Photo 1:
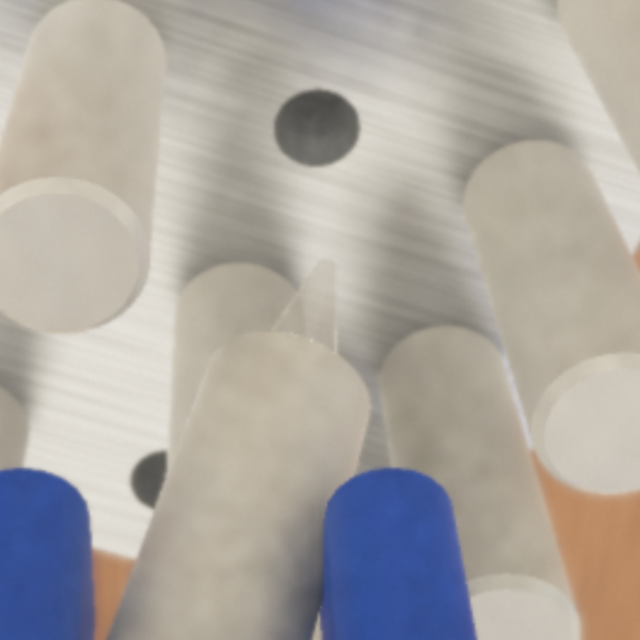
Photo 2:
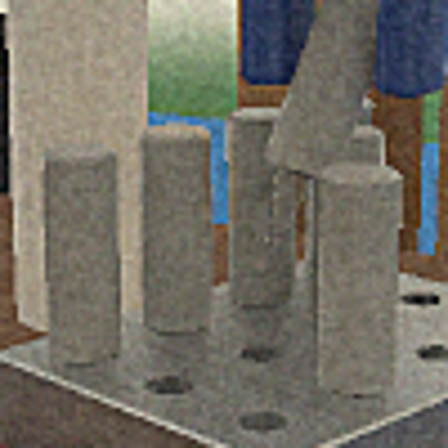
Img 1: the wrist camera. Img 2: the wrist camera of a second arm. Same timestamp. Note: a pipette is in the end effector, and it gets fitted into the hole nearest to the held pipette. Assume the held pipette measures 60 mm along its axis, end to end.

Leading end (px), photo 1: (327, 264)
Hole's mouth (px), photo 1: (317, 128)
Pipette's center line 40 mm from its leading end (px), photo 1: (221, 605)
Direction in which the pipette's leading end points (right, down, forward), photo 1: [0.27, -0.57, 0.77]
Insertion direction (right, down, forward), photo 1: [0.00, -0.39, 0.92]
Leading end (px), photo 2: (271, 243)
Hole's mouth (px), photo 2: (262, 353)
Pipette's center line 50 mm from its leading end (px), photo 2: (356, 16)
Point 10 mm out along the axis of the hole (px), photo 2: (262, 308)
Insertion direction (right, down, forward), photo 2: [-0.01, 0.94, 0.34]
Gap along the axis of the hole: 23 mm
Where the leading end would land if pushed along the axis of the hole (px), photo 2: (271, 348)
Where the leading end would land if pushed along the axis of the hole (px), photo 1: (314, 159)
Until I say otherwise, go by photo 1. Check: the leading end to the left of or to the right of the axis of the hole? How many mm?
Left, 1 mm
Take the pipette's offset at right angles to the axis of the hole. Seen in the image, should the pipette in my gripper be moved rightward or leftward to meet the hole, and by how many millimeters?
Rightward, 1 mm
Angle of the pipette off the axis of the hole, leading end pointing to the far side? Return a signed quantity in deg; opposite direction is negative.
-12
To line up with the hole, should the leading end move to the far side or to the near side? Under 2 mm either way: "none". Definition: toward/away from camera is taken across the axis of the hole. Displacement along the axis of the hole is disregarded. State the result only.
Near side
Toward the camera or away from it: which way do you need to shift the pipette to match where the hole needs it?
Toward
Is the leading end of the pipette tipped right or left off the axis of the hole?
Right
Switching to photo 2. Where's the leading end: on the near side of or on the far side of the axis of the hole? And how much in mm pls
Far side, 3 mm
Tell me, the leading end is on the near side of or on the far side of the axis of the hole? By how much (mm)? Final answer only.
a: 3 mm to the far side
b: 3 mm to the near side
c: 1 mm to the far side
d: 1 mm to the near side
a
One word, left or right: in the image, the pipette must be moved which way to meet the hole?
left
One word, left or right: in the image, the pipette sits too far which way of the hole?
right
